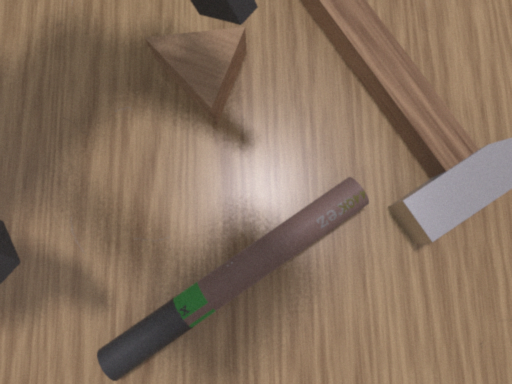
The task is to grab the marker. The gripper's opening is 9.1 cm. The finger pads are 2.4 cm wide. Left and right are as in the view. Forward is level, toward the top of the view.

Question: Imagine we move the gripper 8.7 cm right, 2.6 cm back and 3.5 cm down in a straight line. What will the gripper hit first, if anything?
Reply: Nothing
